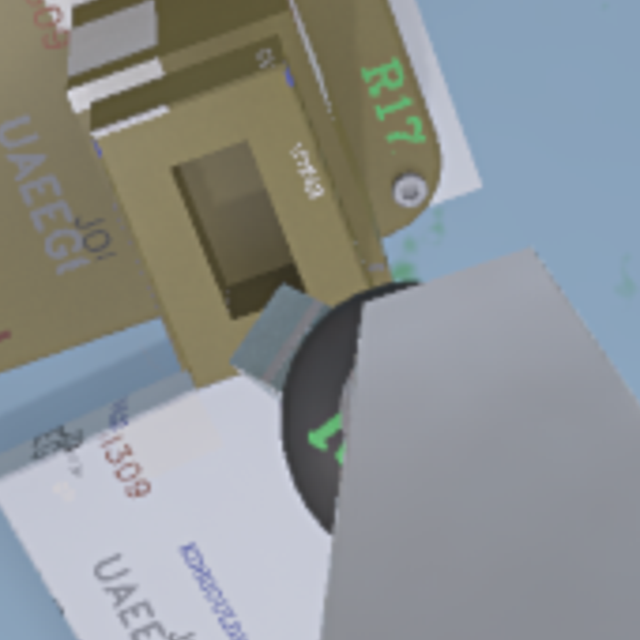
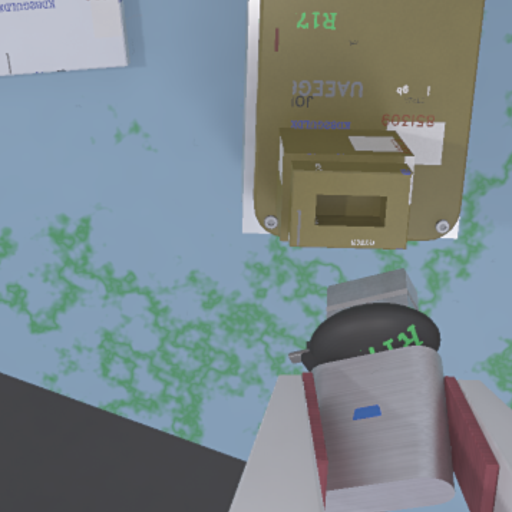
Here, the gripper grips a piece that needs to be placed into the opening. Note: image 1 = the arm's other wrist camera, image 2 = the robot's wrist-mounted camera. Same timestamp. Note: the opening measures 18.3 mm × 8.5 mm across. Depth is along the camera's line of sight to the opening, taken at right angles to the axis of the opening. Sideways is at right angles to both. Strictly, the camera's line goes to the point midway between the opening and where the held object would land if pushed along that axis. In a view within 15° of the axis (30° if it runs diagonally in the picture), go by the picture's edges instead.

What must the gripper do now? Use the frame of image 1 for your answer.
Swing the piece's back end 28 degrees to the left and 2 degrees away from the viewer, pivoting on its tip. Twist it 27 degrees clockwise, as seen from its back end. Shift the piece 5.2 mm to the left and 1.5 mm away from the viewer. Then slide it straight in.

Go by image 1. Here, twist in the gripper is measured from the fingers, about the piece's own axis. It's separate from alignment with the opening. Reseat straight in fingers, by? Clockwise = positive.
+28°
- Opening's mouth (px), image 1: (239,231)
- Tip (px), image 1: (318,374)
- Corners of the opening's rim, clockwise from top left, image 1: (169,167), (247,139), (308,294), (231,321)
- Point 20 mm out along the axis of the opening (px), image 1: (249,312)
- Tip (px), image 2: (371,287)
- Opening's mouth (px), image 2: (350,210)
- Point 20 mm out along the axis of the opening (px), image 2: (360,236)
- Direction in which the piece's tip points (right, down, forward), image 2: [0.09, -0.74, 0.67]
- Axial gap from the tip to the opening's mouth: 38.3 mm
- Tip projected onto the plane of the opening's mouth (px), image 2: (350,230)
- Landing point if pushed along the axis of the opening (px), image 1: (287,210)
